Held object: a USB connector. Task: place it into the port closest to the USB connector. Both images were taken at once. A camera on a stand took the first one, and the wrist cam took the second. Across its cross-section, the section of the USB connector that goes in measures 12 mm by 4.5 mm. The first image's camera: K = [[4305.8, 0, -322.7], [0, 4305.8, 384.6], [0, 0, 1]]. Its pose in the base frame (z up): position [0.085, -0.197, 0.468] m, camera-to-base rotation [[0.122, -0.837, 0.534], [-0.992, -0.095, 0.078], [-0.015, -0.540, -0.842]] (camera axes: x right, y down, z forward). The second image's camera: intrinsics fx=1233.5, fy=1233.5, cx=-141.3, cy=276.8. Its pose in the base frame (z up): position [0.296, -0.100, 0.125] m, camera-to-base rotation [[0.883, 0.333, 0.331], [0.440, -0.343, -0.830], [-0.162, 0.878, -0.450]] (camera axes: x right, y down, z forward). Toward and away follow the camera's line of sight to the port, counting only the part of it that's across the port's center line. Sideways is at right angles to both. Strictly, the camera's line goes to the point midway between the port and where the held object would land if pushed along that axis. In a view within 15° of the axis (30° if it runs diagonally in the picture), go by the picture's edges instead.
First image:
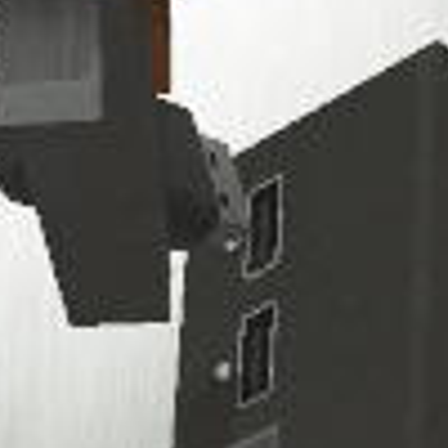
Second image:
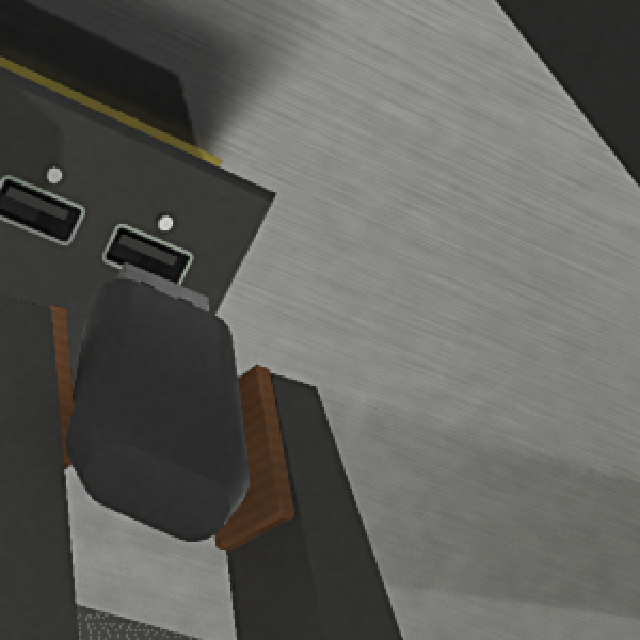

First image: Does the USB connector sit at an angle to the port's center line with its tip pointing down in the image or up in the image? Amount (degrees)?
Up, 6°
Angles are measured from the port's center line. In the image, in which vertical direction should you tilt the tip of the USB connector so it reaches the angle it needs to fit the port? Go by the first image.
Down
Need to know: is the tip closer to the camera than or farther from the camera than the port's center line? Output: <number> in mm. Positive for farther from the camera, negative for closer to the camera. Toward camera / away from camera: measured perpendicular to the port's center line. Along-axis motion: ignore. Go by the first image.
-3.5
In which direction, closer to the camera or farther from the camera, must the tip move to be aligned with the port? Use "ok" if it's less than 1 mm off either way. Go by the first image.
Farther
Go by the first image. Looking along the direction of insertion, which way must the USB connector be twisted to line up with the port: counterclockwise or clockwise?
clockwise
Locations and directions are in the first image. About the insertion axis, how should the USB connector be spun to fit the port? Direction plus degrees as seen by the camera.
CW 5°
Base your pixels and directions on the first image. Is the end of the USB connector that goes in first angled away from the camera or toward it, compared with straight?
away
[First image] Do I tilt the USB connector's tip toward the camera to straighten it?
Yes.
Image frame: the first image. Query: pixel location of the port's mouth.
[264, 226]
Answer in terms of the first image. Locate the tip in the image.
[226, 194]
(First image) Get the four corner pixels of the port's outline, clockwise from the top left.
[252, 193], [281, 176], [276, 261], [246, 277]
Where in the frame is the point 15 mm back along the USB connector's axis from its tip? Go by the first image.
[163, 173]
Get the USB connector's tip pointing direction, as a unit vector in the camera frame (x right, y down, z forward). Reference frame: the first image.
[0.59, 0.13, 0.80]
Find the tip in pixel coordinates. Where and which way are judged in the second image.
[159, 293]
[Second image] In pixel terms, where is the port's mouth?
[147, 257]
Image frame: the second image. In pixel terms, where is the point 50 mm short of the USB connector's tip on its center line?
[156, 477]
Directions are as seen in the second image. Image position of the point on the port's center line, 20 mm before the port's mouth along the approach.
[221, 299]
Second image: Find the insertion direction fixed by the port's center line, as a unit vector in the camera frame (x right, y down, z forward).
[-0.24, -0.28, 0.93]
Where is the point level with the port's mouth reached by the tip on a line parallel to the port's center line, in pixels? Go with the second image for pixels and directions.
[128, 273]
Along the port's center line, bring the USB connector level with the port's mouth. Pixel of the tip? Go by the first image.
[282, 228]
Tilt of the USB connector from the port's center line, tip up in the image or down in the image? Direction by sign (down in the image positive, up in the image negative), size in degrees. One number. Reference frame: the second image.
-17
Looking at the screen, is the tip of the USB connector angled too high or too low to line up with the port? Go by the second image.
Too high
